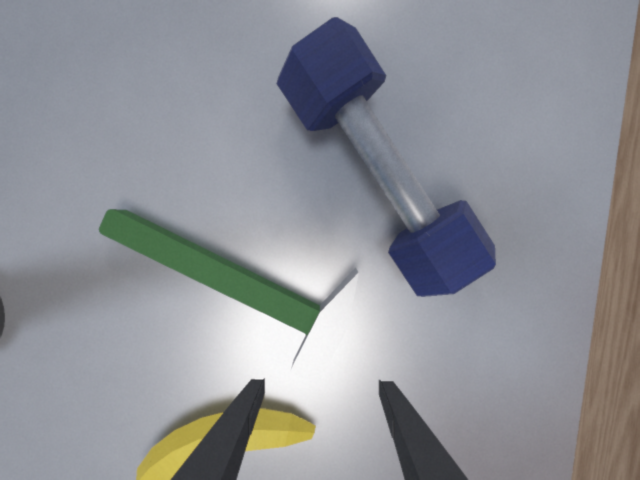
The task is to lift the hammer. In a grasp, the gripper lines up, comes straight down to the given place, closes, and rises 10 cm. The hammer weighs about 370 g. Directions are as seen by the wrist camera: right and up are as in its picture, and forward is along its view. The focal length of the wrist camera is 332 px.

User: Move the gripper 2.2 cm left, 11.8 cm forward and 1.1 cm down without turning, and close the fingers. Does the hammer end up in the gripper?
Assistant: No.
